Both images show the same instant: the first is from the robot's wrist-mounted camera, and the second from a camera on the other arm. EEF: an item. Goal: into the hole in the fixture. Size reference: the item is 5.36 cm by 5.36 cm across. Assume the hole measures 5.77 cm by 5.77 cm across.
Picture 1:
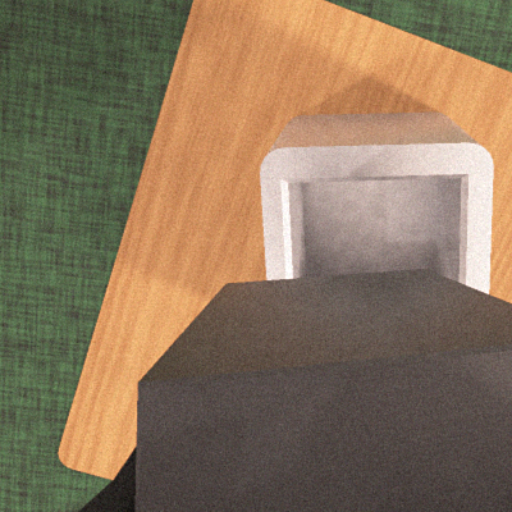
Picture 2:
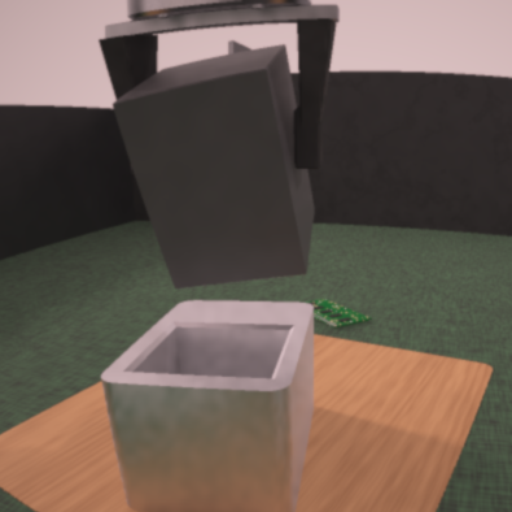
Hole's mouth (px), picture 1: [376, 263]
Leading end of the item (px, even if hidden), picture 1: [332, 381]
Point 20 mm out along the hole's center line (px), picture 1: [380, 294]
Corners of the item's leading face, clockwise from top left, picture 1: [228, 285], [422, 270], [436, 477], [230, 507]
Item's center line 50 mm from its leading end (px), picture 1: [359, 483]
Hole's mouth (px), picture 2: [216, 346]
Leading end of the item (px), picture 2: [249, 246]
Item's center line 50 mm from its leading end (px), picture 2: [222, 137]
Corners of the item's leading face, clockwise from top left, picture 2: [206, 225], [313, 211], [305, 274], [177, 289]
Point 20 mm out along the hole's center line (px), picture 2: [213, 301]
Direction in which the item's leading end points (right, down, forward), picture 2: [0.14, 0.75, 0.65]
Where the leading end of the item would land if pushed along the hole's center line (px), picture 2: [252, 337]
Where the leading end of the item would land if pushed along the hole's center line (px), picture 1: [336, 297]
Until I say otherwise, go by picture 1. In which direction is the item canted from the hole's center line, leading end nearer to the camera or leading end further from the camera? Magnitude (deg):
Further, 21 degrees
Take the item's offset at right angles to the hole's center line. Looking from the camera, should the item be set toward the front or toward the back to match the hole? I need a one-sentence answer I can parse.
It should be set toward the front.
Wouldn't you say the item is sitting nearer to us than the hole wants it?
No
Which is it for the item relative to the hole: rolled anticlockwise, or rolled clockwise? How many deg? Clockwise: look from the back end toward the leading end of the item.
0 degrees
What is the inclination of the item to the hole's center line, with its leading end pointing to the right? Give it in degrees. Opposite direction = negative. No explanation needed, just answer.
-8
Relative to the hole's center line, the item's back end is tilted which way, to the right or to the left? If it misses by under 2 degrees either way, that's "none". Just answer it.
Right
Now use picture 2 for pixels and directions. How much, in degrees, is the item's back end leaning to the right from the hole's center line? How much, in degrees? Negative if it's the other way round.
-12
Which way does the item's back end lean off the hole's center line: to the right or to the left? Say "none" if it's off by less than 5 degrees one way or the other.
Left
